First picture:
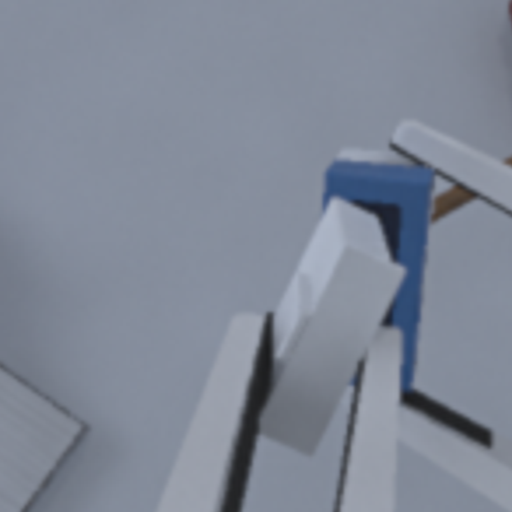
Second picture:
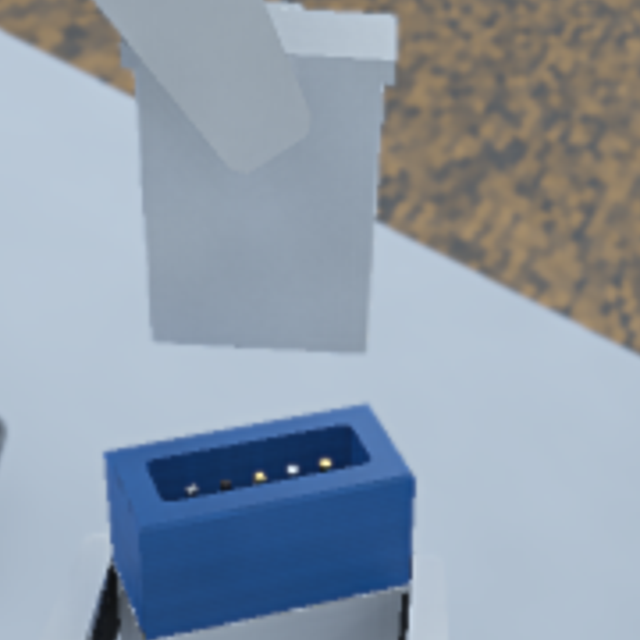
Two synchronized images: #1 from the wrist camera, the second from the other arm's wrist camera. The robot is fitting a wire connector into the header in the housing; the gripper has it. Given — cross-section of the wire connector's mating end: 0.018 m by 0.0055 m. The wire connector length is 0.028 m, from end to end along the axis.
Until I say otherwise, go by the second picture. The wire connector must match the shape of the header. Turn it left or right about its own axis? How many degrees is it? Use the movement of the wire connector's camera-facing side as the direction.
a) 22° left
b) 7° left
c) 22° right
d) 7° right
c
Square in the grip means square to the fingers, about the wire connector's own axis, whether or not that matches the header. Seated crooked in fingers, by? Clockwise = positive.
+22°
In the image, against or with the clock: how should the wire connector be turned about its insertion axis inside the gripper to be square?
against the clock
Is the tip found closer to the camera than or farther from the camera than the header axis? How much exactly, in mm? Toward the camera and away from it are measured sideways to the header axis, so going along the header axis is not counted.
5.0 mm farther
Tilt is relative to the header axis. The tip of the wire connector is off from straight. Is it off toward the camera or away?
away
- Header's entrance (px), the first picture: x=368, y=283
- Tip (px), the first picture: x=319, y=281
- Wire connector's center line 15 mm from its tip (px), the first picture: x=324, y=316
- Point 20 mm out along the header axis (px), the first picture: x=354, y=320
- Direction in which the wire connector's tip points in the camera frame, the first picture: [-0.09, -0.28, 0.96]
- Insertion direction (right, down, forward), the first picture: [0.04, -0.24, 0.97]
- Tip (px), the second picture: x=261, y=329
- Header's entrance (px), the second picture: x=259, y=461
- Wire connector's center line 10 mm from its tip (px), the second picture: x=261, y=233
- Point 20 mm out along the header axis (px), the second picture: x=257, y=256
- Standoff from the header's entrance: 10.1 mm
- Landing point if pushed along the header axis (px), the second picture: x=262, y=427
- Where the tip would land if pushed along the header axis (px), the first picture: x=328, y=264
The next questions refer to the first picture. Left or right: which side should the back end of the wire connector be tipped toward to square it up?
Left
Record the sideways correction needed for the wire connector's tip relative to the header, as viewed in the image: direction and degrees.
Right, 7°
